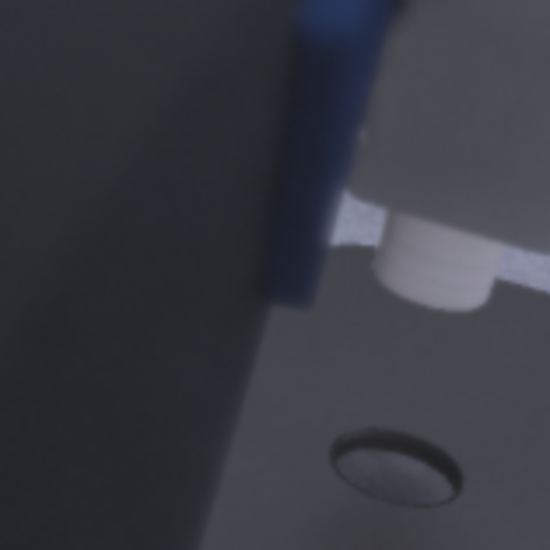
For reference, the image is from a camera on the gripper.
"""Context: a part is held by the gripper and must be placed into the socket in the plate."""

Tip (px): [429, 284]
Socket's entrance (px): [396, 466]
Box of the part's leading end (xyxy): [375, 259, 483, 310]
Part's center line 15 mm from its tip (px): [472, 149]
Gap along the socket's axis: 17 mm
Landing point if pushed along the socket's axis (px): [403, 419]
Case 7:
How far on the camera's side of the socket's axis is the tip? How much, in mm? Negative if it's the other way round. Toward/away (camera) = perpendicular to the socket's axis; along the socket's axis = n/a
-4
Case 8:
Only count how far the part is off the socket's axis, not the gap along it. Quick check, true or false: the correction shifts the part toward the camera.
True
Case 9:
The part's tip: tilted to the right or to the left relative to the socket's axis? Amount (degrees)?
4 deg left
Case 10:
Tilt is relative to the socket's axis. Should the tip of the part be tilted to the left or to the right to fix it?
The tip should be tilted to the right.
